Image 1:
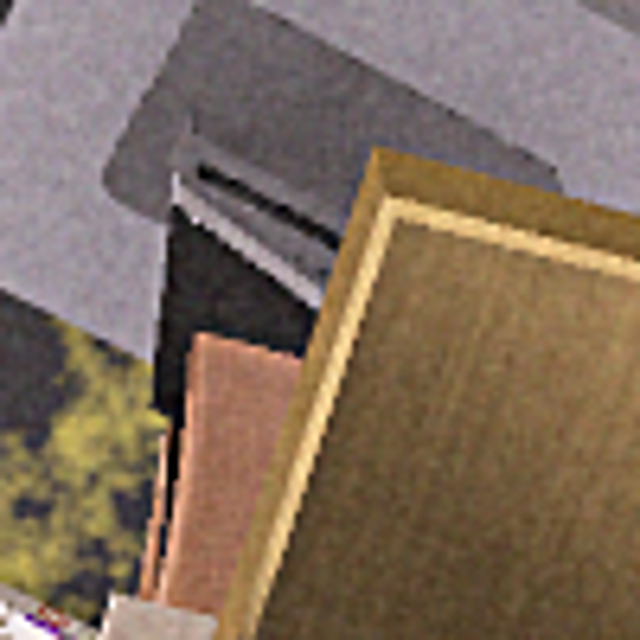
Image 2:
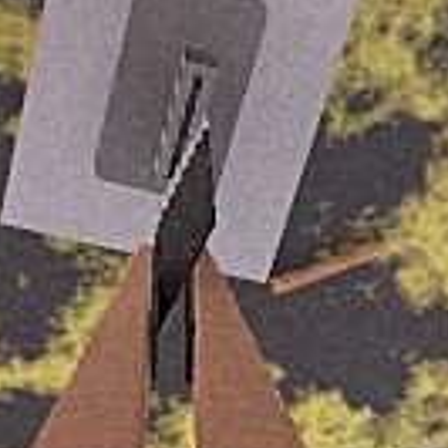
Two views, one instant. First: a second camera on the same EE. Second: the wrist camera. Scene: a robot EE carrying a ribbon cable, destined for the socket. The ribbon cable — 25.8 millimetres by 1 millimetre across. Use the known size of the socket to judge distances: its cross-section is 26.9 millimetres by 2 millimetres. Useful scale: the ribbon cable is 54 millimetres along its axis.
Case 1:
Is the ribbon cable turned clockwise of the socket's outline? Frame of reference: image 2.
Yes.
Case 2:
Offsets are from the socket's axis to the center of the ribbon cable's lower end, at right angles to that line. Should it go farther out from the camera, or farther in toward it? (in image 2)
Farther in toward the camera, 4.3 mm.
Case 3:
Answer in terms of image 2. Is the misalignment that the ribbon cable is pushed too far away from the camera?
Yes
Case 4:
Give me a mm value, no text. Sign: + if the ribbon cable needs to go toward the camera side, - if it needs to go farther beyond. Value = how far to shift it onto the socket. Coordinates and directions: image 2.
4.3
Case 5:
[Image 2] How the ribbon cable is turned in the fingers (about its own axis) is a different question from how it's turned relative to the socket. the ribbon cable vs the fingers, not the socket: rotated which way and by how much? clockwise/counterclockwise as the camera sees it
clockwise, 23°
